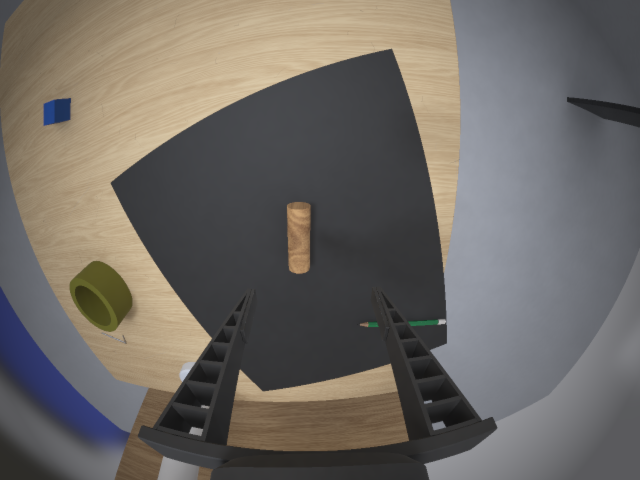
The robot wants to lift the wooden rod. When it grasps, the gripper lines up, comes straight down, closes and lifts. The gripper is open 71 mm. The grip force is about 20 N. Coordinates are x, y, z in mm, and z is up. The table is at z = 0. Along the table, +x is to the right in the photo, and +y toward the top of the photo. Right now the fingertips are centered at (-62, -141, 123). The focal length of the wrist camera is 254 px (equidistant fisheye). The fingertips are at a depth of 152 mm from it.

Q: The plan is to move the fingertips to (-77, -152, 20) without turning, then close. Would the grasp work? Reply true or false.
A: false
